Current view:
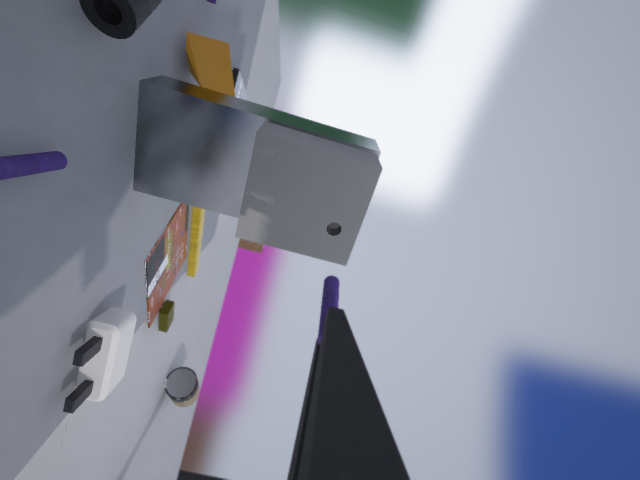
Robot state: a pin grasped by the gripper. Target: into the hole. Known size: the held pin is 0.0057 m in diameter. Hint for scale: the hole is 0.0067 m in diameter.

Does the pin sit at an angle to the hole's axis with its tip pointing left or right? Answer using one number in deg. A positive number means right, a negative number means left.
2
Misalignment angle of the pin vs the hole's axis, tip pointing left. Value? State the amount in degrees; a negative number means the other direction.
-2
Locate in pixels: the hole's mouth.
[333, 229]
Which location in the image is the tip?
[331, 282]
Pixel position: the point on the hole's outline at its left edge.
[326, 229]
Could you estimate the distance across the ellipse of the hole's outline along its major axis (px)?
15 px
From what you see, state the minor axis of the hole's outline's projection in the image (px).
13 px
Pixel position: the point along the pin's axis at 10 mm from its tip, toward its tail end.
[330, 297]
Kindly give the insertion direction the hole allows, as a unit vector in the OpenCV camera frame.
[0.02, -0.47, 0.88]
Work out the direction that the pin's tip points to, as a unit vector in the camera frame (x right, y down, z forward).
[0.07, -0.43, 0.90]
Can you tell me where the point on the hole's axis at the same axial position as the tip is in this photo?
[334, 274]
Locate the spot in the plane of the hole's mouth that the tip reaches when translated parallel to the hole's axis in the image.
[331, 235]
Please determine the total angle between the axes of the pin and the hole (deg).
3°
